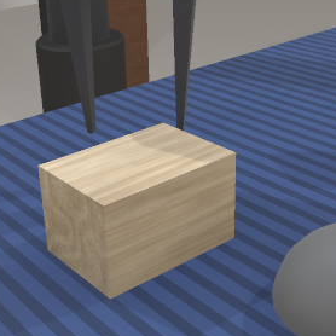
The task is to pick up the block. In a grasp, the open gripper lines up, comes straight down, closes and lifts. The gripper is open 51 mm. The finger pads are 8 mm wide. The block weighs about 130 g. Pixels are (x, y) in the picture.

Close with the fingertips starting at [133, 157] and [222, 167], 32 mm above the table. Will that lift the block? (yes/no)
no
